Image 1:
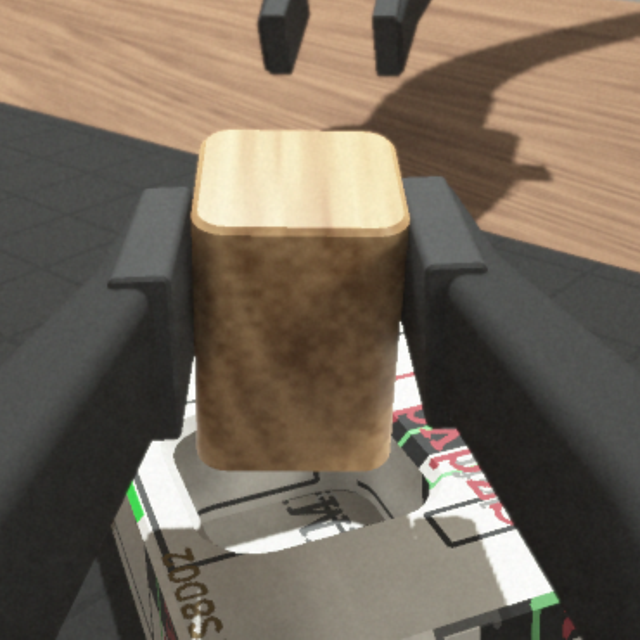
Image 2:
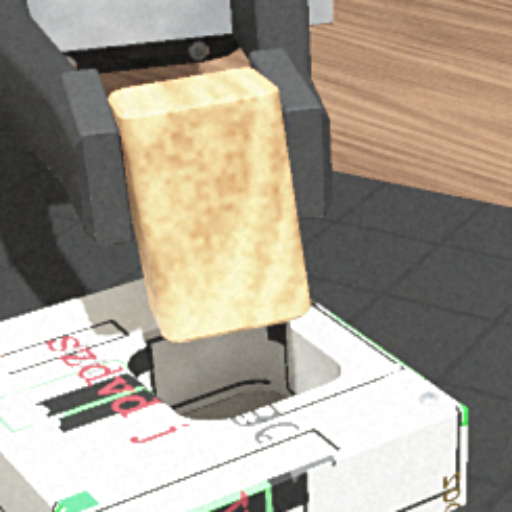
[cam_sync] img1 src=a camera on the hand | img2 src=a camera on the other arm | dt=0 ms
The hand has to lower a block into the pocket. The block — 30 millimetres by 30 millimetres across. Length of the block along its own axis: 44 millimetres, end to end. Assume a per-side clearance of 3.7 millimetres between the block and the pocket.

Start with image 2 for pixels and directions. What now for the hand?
Tilt the block's back end 4.9 degrees to the right and 10.3 degrees nearer to the camera, pivoting on its bottom. Twist it 19.4 degrees anticlockwise, as seen from its back end. Then push it straight in.
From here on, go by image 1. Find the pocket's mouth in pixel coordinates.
x=296, y=458
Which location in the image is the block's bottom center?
x=292, y=407
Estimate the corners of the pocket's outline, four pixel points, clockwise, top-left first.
x=161, y=427, x=354, y=383, x=449, y=494, x=220, y=556
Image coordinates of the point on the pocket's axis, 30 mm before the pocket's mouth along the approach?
x=289, y=293
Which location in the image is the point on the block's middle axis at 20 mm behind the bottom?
x=295, y=307
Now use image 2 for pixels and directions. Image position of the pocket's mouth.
x=232, y=358
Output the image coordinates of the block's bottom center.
x=229, y=310
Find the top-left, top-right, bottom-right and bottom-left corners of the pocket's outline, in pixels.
x=111, y=348, x=263, y=298, x=357, y=367, x=198, y=425
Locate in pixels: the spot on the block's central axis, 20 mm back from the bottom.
x=212, y=213
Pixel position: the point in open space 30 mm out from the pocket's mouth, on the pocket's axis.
x=220, y=222
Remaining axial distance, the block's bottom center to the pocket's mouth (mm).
10 mm
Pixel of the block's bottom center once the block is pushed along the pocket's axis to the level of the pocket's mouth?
x=233, y=355
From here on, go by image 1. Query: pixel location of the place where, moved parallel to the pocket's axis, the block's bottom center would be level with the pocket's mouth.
x=294, y=462
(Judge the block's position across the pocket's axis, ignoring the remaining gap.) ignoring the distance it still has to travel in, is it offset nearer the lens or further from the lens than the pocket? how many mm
nearer the lens, 1 mm
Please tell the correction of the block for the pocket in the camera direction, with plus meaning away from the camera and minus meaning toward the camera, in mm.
+1 mm
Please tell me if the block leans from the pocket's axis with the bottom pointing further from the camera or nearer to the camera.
Further
